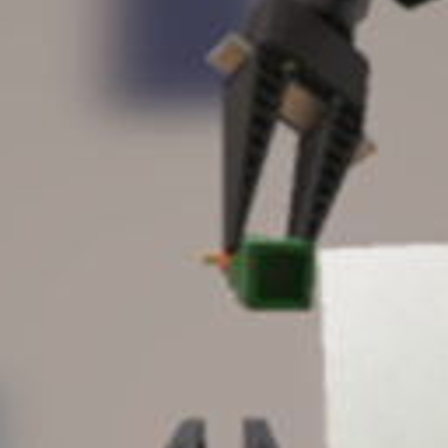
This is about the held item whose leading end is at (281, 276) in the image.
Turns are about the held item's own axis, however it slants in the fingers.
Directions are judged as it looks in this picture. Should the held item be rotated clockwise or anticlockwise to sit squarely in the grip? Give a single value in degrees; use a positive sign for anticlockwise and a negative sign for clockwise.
-32
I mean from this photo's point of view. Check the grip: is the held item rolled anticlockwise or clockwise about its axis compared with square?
Anticlockwise
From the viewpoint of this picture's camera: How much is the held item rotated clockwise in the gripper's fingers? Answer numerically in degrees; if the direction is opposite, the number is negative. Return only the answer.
-32
